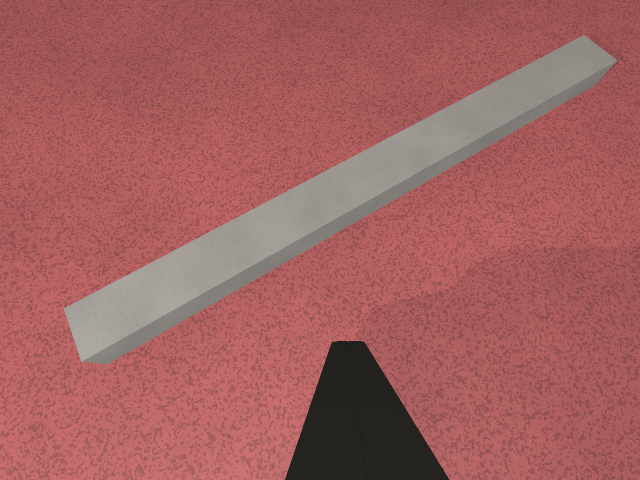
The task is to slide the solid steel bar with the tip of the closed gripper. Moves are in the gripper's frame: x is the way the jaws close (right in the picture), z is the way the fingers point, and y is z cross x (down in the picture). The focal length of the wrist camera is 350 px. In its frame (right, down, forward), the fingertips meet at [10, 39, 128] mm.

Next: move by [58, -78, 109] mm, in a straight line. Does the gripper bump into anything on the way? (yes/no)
yes

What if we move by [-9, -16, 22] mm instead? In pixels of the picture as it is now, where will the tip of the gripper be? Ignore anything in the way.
[322, 275]

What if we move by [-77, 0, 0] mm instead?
[136, 349]
